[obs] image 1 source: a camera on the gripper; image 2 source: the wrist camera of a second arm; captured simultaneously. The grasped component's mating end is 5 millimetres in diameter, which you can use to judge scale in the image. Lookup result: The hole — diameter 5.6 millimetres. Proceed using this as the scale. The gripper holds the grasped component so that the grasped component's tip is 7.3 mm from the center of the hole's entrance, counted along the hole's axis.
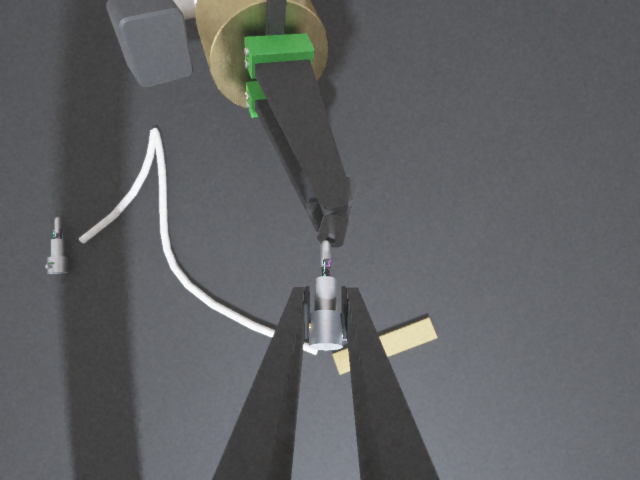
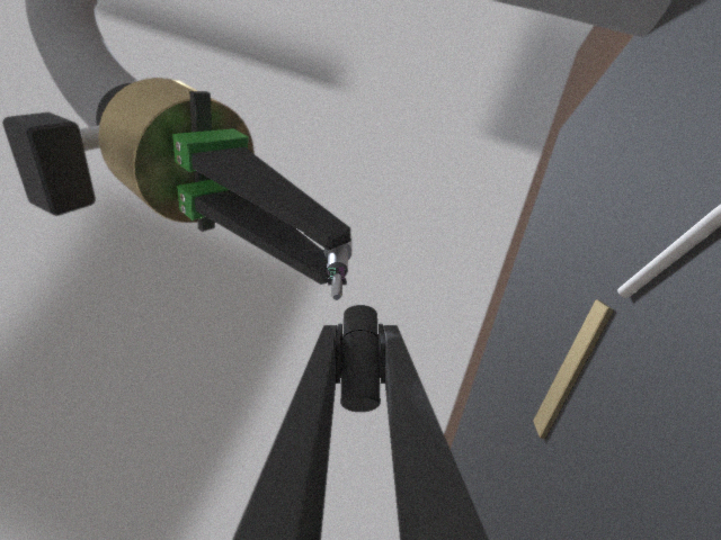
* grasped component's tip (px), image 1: (325, 241)
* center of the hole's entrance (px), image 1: (330, 240)
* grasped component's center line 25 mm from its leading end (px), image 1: (325, 289)
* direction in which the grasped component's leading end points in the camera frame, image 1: [0.01, -0.88, 0.48]
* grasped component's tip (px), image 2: (336, 297)
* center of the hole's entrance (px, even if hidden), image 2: (360, 314)
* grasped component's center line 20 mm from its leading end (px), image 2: (337, 271)
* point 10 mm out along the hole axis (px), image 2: (360, 296)
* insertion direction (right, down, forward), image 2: [0.00, 0.75, -0.66]
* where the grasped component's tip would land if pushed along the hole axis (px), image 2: (335, 311)
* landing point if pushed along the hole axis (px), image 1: (328, 229)
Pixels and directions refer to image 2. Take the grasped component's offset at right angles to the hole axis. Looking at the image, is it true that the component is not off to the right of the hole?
Yes
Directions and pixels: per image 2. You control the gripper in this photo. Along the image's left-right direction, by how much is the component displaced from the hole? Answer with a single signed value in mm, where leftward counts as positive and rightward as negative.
+10.5 mm
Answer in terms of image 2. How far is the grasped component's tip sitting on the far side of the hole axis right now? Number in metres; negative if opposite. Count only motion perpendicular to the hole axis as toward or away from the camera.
-0.0024
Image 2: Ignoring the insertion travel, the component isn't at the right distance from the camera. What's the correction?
Move it farther from the camera.
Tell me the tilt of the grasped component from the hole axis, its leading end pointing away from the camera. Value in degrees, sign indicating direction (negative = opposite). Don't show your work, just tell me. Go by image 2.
-13.6
